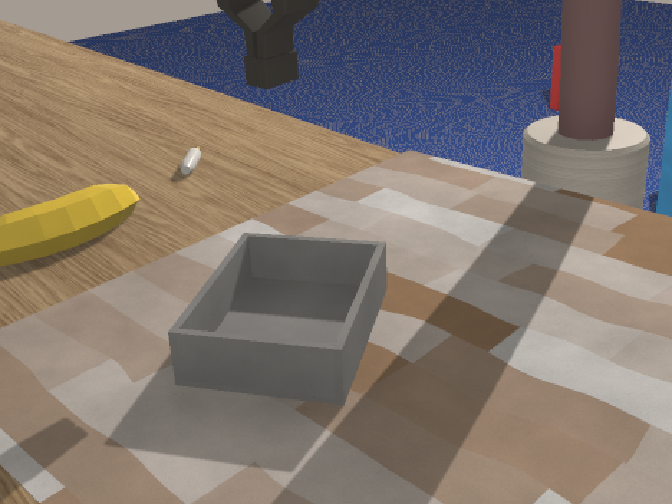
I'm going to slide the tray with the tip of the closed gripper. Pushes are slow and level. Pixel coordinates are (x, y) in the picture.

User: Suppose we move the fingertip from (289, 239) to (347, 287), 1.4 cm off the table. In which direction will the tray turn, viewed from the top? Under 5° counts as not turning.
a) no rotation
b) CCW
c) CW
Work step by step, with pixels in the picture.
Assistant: In the picture, it goes mostly right.
The center of mass is at (288, 316). Projected to the push's height, it's at (288, 308).
The push's line passes above the center of mass.
Pushing right, above the center of mass, turns it clockwise.
Answer: c
